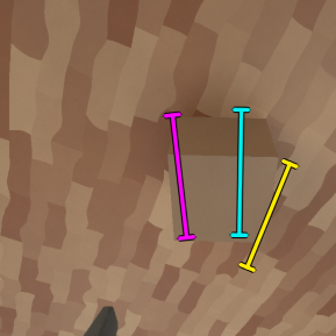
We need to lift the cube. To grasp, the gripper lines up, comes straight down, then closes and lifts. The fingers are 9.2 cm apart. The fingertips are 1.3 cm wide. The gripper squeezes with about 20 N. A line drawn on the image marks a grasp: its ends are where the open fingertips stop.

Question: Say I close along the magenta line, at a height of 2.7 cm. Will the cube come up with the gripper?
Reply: Yes.
